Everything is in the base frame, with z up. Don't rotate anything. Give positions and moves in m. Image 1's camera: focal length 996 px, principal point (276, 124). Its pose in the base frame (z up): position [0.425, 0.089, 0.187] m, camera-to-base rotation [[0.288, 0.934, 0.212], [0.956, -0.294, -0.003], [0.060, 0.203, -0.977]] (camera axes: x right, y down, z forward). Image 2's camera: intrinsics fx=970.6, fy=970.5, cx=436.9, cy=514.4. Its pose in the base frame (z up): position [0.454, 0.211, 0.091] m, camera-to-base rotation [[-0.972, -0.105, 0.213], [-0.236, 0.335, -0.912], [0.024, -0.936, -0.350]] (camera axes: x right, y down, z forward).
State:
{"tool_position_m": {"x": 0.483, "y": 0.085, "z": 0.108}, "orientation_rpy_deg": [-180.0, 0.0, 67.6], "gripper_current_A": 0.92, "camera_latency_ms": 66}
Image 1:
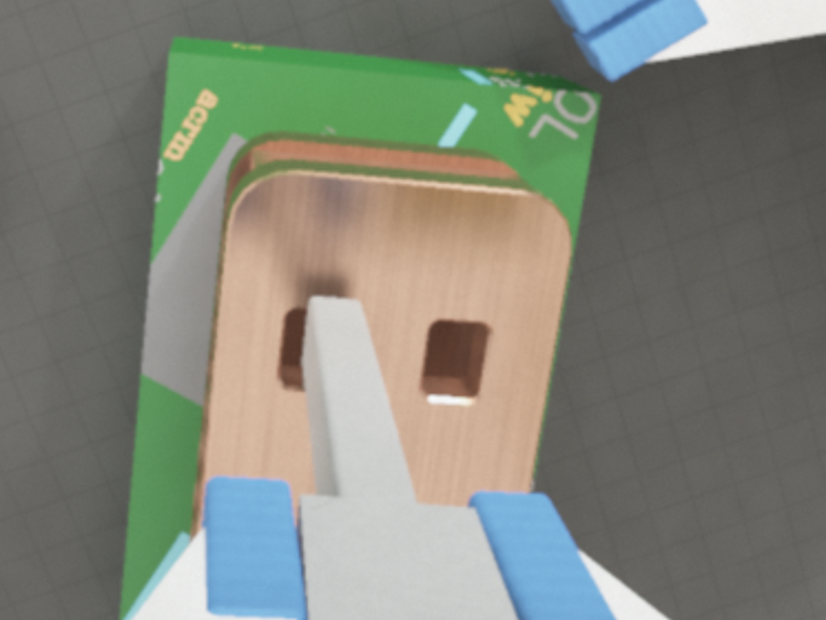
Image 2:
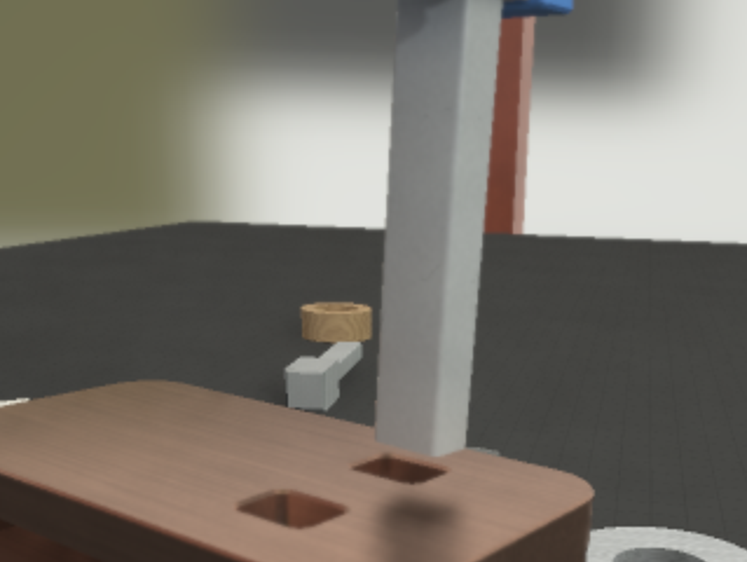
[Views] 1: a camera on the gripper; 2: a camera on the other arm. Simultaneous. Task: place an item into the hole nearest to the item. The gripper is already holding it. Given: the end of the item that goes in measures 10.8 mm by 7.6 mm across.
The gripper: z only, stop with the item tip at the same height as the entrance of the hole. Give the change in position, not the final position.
{"x": 0.000, "y": 0.000, "z": -0.005}

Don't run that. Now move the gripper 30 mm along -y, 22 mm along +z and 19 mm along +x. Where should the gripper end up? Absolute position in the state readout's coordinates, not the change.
{"x": 0.502, "y": 0.055, "z": 0.130}
